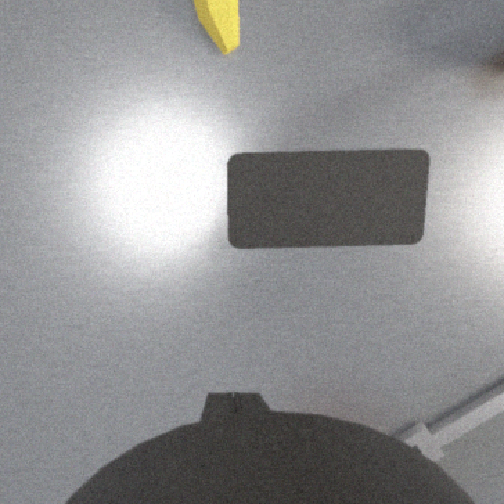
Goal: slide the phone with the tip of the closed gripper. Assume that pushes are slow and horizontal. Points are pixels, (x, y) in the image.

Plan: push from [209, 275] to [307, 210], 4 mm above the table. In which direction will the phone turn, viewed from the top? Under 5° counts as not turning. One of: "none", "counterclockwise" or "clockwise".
clockwise
